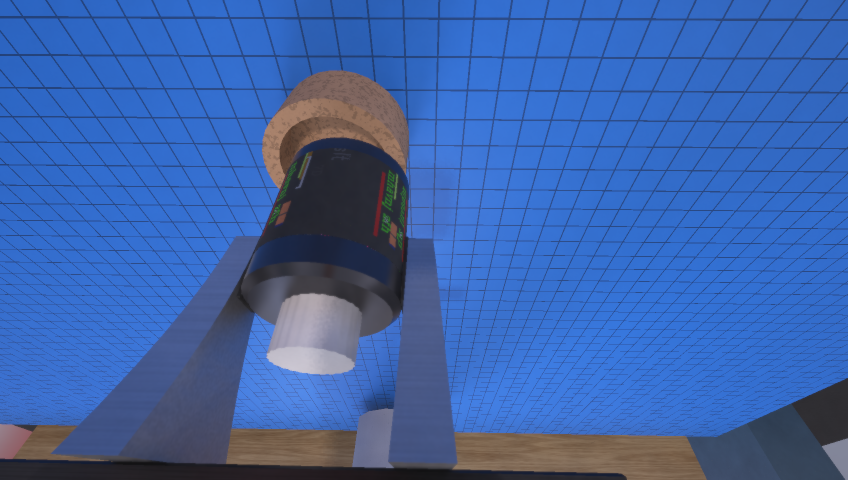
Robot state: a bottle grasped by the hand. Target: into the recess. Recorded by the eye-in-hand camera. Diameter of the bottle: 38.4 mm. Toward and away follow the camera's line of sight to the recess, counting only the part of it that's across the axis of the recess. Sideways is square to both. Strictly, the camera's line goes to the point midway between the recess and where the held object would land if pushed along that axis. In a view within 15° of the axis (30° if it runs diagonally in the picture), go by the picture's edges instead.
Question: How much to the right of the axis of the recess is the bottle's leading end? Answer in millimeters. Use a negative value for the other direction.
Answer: 6.5
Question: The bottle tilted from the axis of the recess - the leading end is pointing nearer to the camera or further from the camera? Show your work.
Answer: If it were straight, the bottle would be seen about 38° from end-on
It's seen about 44° from end-on
Its back end leans 44 - 38 = 6° further from the camera, so its leading end points nearer to the camera
Answer: Nearer
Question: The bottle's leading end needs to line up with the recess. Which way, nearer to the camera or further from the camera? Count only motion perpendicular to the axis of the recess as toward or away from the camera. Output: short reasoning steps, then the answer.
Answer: Leading end at (351, 183), recess at (335, 168)
Gap along the axis ≈ 16.5 mm
Pushed straight in, it lands at (359, 156)
Its miss has a component of 19.7 px nearer to the camera
Scale that way ≈ 2.24 px/mm
Offset = 19.7 / 2.24 = 8.8 mm
Answer: Further
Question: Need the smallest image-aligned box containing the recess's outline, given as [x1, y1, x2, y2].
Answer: [279, 116, 390, 210]
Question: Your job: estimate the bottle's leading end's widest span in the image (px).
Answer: 108 px
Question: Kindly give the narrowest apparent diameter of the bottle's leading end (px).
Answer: 76 px
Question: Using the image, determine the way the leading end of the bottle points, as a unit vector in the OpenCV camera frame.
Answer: [0.02, -0.79, 0.61]
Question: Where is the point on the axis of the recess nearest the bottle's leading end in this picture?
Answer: (326, 196)
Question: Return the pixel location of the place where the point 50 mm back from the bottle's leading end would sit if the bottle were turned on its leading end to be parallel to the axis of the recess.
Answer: (313, 315)
